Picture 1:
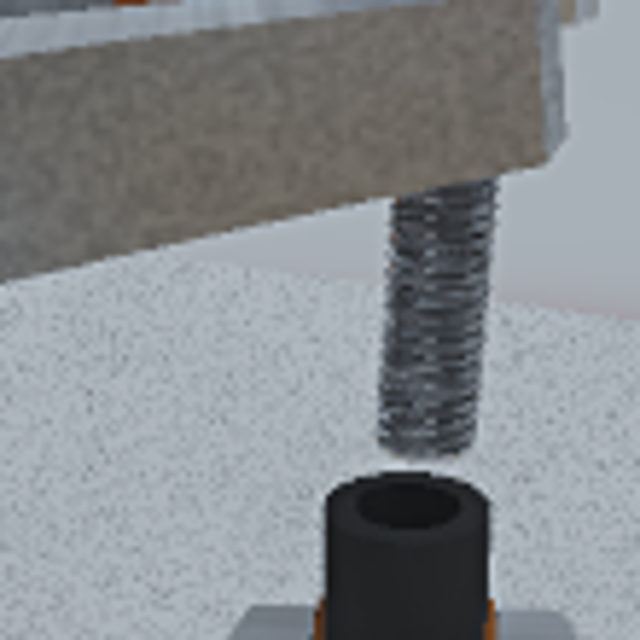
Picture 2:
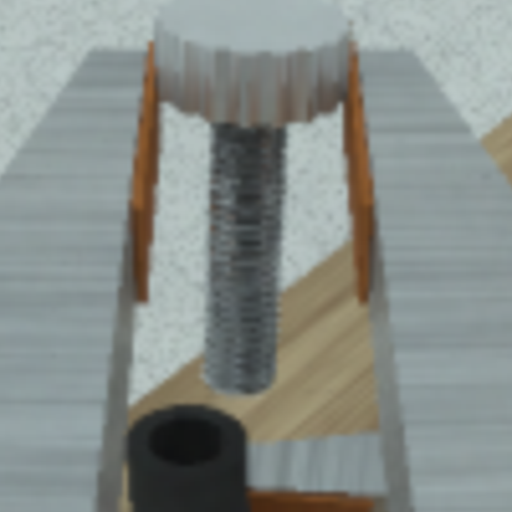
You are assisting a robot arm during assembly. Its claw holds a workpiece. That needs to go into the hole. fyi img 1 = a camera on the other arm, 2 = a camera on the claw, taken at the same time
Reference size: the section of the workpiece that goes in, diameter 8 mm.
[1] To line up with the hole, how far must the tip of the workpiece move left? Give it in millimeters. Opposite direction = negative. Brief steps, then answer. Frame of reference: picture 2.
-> Leading end at (239, 379), hole at (187, 440)
Gap along the axis ≈ 8.0 mm
Pushed straight in, it lands at (240, 437)
Its miss has a component of 53.0 px right
Scale that way ≈ 9.11 px/mm
Offset = 53.0 / 9.11 = 5.8 mm
Final answer: 5.8
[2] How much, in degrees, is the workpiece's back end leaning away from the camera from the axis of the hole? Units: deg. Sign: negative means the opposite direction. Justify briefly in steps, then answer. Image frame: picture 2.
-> If it were straight, the workpiece would be seen about 54° from end-on
It's seen about 57° from end-on
Its back end leans 57 - 54 = 3° farther from the camera, so its leading end points closer to the camera
Final answer: 3
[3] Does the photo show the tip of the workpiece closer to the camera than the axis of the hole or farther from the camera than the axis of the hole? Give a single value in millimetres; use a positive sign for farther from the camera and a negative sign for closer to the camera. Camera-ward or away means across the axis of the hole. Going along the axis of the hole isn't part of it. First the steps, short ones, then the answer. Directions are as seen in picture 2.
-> Picture 2: leading end at (239, 379), hole at (187, 440)
Picture 1: leading end at (425, 442), hole at (407, 505)
Let g be the gap along the axis, d the offset away from picture 2's camera, and s the offset to the right in picture 2
s ≈ 5.8 mm
In picture 2 it looks 6.4 mm out along the axis: 0.79 g + 0.61 d - 0.01 s = 6.4
In picture 1 it looks 1.2 mm across the axis (right is positive): 0.99 d + 0.15 s = 1.2
Solving: g = 7.9 mm, d = 0.3 mm
Final answer: 0.3
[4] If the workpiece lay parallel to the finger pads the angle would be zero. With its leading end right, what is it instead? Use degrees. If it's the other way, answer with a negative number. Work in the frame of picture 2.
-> -2
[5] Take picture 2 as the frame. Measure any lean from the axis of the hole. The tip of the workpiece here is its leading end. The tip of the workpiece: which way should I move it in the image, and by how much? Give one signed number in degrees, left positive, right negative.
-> -2°
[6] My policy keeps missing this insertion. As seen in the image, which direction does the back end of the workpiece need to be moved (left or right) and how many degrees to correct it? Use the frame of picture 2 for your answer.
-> Left, 2 degrees
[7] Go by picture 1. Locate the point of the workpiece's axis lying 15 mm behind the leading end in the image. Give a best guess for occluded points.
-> (439, 256)
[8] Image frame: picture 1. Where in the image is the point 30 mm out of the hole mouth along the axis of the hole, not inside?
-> (415, 141)
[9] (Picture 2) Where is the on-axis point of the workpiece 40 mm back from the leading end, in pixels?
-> (253, 30)
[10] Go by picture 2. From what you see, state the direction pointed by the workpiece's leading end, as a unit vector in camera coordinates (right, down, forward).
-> [-0.06, 0.94, 0.34]
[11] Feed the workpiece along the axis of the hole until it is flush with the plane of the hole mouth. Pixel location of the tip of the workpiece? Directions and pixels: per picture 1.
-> (422, 537)
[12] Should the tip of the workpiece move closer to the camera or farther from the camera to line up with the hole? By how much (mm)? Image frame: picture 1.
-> farther, 5.7 mm
